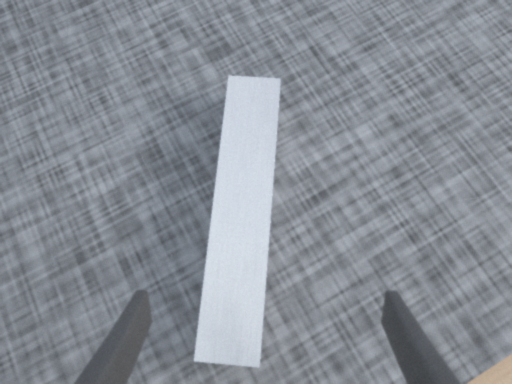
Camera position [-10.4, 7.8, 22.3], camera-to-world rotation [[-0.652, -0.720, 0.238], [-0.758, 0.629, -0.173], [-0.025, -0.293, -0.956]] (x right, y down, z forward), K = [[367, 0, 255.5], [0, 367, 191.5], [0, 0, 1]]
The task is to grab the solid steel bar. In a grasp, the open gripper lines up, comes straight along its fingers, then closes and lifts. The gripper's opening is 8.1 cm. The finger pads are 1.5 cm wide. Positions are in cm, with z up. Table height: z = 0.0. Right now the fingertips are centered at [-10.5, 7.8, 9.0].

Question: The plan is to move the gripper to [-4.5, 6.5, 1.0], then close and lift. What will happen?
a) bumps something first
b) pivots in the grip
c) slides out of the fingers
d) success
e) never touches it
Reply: d
